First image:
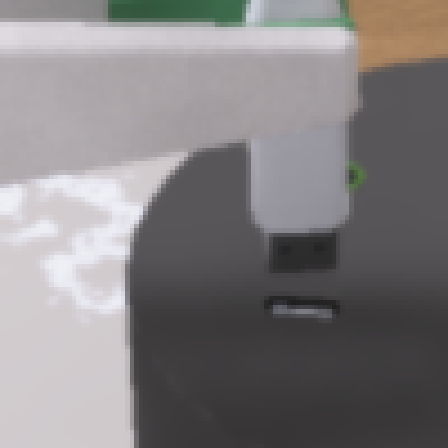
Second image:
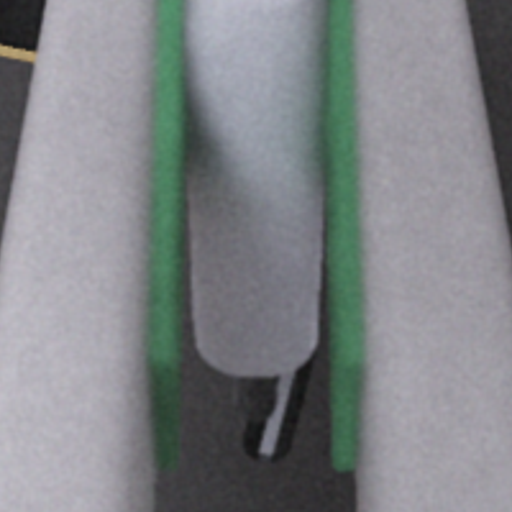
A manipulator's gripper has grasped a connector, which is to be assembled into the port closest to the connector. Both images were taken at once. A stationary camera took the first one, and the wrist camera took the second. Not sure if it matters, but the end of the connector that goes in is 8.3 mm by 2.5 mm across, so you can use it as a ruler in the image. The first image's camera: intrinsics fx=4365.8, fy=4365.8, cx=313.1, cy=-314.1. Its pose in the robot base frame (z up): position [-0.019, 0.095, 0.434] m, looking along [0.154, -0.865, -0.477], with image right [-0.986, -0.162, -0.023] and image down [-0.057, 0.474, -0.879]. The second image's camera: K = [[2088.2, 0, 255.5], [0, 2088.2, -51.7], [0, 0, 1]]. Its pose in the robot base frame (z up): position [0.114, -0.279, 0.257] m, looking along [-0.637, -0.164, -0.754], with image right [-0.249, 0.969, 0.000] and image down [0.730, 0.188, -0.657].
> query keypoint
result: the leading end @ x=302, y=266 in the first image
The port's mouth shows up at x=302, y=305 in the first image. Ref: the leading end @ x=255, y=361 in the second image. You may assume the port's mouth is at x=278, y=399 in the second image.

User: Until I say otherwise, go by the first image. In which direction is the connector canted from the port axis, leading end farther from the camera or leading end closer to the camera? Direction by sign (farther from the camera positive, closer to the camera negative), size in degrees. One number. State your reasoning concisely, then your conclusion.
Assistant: If it were straight, the connector would be seen about 54° from end-on
It's seen about 54° from end-on
Its rear end leans 54 - 54 = 0°
So: 0
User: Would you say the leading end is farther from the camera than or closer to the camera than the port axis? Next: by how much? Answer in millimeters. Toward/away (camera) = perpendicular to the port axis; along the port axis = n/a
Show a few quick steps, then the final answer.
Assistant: The first image: leading end at x=302, y=266, port at x=302, y=305
The second image: leading end at x=255, y=361, port at x=278, y=399
Let g be the gap along the axis, d the offset away from the first image's camera, and s the offset to the right in the first image
s ≈ 0.1 mm
In the first image it looks 4.2 mm out along the axis: 0.8 g + 0.6 d = 4.2
In the second image it looks -1.4 mm across the axis (right is positive): -1.0 d + 0.05 s = -1.4
Solving: g = 4.2 mm, d = 1.4 mm
So: Farther, 1.4 mm
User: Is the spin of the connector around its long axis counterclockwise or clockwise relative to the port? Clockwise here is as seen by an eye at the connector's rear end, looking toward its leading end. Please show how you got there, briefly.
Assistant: Across its leading end, its midline runs from x=265, y=269 to x=338, y=264
Matched to the port, that would run from x=265, y=264 to x=338, y=269
So it's rolled about 14° counterclockwise
So: Counterclockwise
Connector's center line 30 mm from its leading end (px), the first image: x=295, y=40
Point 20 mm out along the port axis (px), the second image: x=281, y=216
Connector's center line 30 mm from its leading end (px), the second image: x=255, y=51
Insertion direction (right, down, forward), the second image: [0.00, 0.66, 0.75]
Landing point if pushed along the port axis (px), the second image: x=255, y=396
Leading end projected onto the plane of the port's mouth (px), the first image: x=302, y=297
